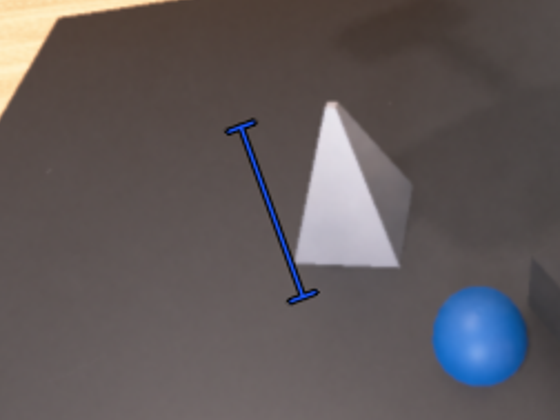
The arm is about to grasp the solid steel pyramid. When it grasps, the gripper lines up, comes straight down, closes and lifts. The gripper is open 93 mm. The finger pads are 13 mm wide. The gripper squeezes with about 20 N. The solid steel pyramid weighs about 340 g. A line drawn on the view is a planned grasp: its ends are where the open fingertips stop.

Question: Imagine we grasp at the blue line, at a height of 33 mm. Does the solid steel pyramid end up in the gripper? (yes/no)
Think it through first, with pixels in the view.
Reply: Open fingertips: [240, 127] and [302, 296]
Way in: clear.
Between the pads: nothing. They close 9 mm to the side of it.
Answer: no
